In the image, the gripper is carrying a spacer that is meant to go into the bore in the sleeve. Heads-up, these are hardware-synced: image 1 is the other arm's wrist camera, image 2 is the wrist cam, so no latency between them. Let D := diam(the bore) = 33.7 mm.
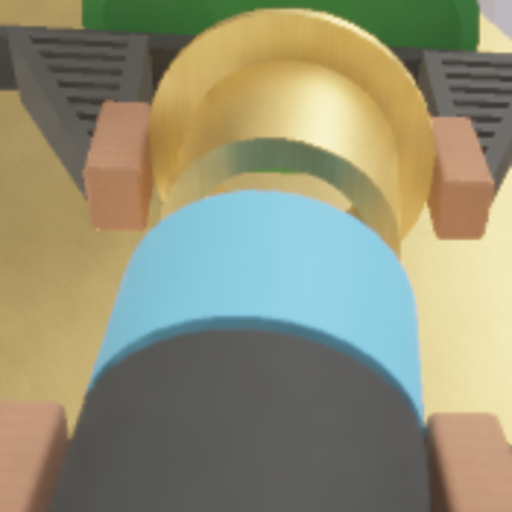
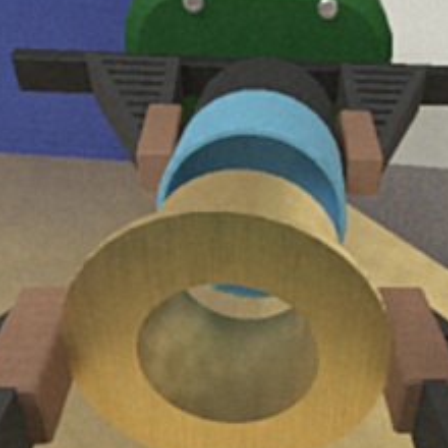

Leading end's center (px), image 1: (280, 252)
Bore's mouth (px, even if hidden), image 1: (270, 321)
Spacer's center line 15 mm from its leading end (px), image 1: (288, 194)
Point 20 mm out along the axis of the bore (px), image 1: (281, 232)
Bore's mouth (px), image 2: (252, 221)
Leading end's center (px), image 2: (245, 261)
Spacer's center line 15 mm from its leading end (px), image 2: (236, 312)
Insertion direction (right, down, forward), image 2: [-0.01, -0.59, 0.81]
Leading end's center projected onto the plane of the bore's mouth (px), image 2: (251, 220)
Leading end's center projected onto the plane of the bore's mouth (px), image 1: (272, 320)

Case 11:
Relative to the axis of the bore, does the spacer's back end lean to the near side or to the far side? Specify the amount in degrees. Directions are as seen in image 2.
0°

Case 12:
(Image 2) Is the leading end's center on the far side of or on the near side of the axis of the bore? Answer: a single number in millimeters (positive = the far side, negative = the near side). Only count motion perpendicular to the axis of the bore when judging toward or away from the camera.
0

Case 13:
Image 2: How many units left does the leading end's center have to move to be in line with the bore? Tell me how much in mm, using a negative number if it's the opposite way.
0
